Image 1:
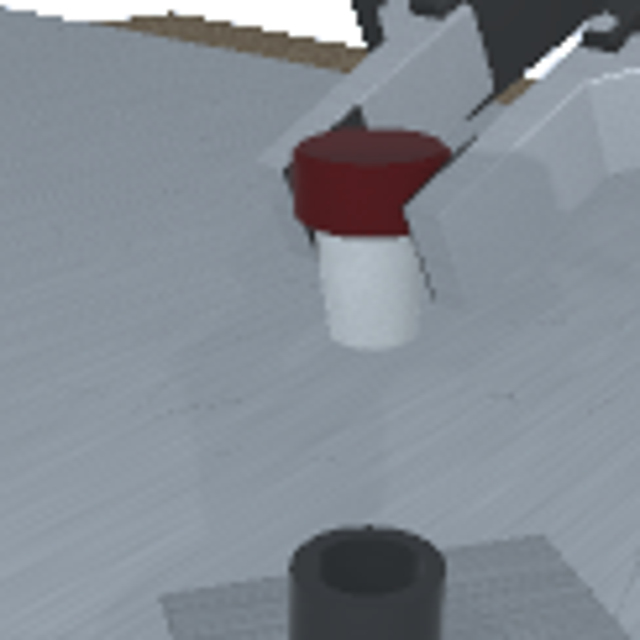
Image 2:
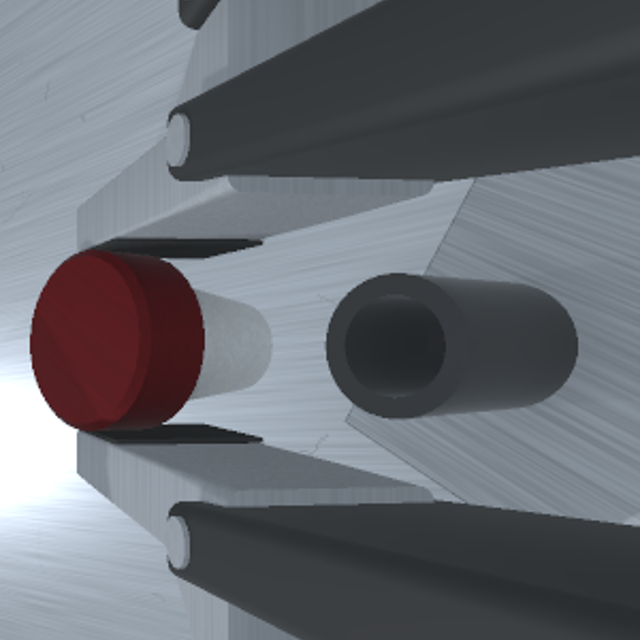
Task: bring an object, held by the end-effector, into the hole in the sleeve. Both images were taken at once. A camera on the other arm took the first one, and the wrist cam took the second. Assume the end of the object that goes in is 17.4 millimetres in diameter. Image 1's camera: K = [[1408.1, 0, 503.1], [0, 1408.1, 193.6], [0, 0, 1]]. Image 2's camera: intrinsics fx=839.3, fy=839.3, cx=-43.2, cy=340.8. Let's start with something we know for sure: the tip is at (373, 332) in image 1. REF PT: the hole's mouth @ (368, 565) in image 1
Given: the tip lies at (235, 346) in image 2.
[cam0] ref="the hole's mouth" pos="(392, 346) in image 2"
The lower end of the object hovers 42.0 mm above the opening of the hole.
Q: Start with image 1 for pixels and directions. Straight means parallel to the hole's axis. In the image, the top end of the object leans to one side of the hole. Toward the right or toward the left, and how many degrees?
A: Toward the left, 3°
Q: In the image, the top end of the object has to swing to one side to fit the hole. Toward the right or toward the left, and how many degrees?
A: Toward the right, 3°
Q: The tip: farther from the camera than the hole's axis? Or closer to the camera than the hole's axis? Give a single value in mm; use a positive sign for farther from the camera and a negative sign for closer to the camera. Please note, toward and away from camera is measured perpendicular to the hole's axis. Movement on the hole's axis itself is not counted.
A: -1
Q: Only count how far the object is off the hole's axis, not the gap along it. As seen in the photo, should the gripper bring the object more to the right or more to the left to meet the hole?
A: It should bring it more to the right.
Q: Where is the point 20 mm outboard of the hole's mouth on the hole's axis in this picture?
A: (373, 456)
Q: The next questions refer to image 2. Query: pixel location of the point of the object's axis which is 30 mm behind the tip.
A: (83, 340)
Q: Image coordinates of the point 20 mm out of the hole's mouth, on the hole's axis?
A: (327, 346)
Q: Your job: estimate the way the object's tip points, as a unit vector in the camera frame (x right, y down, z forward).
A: [0.85, 0.03, 0.53]
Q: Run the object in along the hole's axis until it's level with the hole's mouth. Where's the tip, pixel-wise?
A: (386, 345)
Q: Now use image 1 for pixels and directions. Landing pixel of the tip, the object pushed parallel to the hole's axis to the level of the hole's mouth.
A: (363, 567)
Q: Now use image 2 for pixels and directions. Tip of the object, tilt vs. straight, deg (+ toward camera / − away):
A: 2°
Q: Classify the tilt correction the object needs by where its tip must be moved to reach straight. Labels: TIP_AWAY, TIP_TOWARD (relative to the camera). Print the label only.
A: TIP_AWAY
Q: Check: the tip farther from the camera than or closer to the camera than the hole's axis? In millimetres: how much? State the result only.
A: farther, 1 mm
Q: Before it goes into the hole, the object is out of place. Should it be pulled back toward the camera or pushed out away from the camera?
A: Pulled back
